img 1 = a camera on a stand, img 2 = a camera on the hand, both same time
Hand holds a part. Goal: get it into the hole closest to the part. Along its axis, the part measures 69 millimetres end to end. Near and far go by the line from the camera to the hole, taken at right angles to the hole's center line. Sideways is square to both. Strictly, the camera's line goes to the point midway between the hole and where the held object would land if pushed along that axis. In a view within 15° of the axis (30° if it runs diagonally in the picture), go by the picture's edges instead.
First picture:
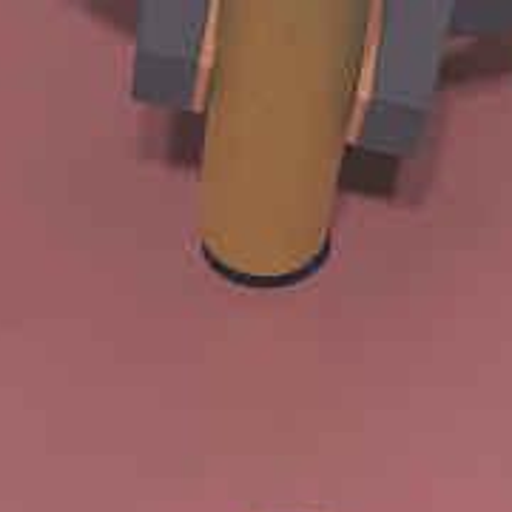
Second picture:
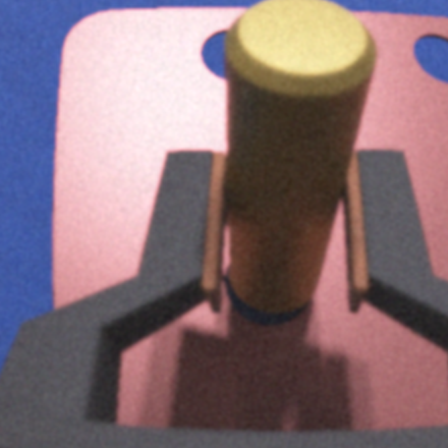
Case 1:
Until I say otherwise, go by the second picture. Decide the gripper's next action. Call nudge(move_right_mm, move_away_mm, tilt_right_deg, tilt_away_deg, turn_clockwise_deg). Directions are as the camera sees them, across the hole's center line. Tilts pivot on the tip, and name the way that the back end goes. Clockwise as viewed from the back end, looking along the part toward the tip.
nudge(-0.3, -1.1, 11, -6, 0)
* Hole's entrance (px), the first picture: (266, 242)
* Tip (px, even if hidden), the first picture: (261, 229)
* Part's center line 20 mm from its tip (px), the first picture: (273, 149)
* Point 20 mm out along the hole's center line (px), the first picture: (265, 146)
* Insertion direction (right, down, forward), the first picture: [0.02, 0.57, 0.82]
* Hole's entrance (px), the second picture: (268, 282)
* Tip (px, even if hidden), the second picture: (274, 275)
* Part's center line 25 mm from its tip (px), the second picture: (281, 215)
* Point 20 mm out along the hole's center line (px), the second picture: (284, 254)
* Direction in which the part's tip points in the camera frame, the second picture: [-0.07, 0.60, 0.80]
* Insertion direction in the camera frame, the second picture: [-0.19, 0.45, 0.88]
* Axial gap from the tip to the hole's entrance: 3 mm
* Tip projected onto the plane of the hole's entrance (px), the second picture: (271, 279)
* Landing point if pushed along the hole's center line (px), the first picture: (261, 245)
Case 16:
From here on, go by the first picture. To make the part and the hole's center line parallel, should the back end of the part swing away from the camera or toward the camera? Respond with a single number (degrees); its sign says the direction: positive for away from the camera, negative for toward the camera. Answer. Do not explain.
11
